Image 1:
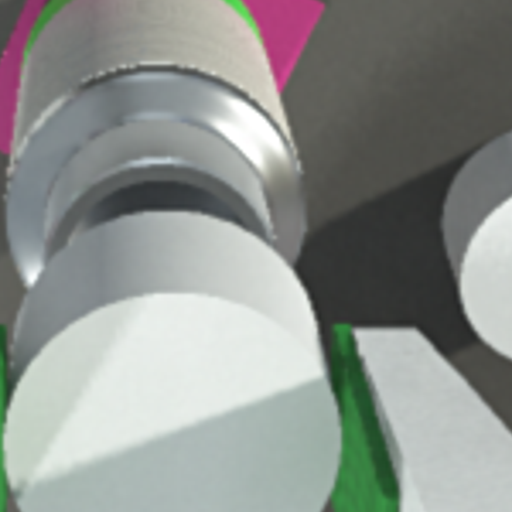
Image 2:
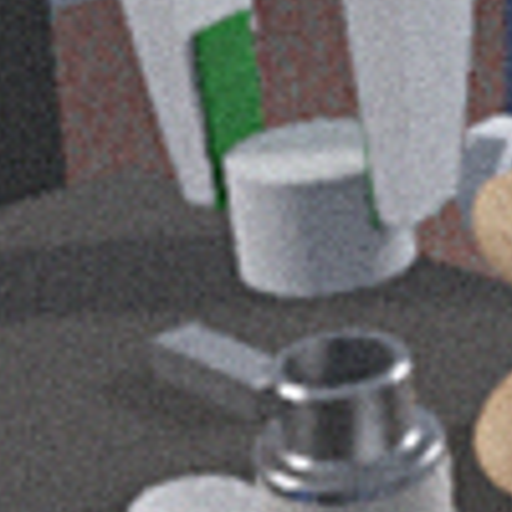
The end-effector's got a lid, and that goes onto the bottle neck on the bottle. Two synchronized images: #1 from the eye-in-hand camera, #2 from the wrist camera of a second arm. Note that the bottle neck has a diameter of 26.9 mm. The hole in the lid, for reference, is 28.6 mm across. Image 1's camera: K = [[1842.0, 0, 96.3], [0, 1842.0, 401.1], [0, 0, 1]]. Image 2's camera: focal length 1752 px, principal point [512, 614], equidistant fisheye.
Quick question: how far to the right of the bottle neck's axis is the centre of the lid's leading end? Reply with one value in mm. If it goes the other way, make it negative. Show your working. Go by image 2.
Leading end at [327, 259], bottle neck at [338, 361]
Gap along the axis ≈ 20.6 mm
Pushed straight on, it lands at [340, 360]
Its miss has a component of 2.5 px to the right
Scale that way ≈ 5.36 px/mm
Offset = 2.5 / 5.36 = 0.5 mm
Answer: 0.5
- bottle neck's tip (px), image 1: [160, 271]
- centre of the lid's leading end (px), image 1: [164, 352]
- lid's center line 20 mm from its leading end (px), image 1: [171, 441]
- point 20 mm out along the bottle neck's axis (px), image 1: [165, 344]
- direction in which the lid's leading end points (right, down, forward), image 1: [0.00, -0.44, 0.90]
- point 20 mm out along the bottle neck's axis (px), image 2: [325, 264]
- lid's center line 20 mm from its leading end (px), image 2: [315, 157]
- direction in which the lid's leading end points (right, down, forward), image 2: [0.07, 0.82, 0.58]
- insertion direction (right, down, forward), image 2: [0.07, 0.82, 0.58]
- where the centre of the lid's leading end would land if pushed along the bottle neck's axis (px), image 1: [158, 277]
